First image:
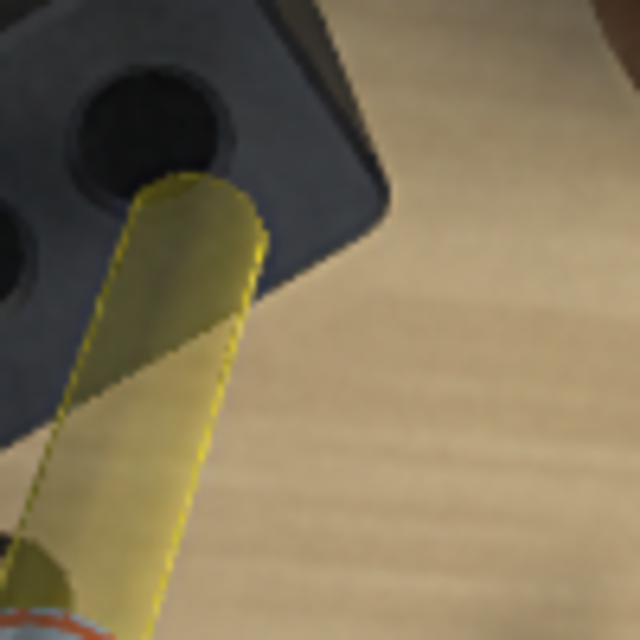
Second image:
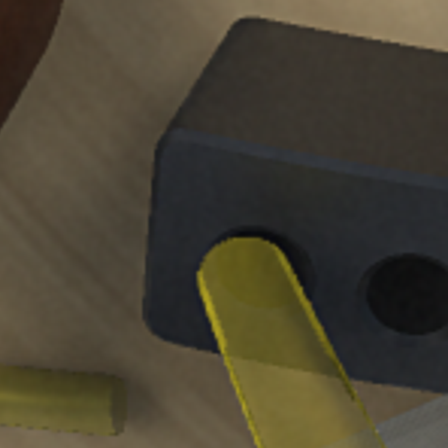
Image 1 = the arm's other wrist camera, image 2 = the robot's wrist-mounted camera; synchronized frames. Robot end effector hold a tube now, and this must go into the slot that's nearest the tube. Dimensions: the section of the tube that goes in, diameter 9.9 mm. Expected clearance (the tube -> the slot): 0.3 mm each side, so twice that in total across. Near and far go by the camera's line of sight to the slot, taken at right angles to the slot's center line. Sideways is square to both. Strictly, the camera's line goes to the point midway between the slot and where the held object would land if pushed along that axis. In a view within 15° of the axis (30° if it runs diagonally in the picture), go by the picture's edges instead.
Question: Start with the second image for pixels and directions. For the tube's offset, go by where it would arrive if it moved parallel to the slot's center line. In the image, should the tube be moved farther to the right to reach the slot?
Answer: Yes
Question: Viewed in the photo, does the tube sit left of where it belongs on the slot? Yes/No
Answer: Yes
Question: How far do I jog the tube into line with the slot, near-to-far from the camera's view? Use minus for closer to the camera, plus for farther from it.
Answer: +4 mm
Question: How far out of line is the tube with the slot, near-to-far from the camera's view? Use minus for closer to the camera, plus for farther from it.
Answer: -4 mm
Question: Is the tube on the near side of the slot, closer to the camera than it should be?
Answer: Yes
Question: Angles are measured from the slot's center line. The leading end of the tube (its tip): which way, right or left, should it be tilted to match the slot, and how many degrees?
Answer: Right, 20.1°
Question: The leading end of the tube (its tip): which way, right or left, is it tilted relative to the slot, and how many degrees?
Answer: Left, 20.1°
